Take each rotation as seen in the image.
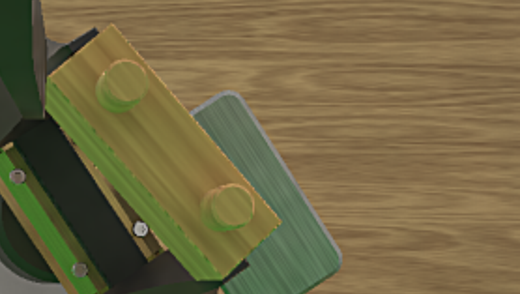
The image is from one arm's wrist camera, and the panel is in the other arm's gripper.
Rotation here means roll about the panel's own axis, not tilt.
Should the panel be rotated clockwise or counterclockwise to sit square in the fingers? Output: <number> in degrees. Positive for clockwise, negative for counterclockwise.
8
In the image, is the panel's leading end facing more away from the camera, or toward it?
Toward
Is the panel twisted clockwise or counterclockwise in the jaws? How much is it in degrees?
Counterclockwise, 8°
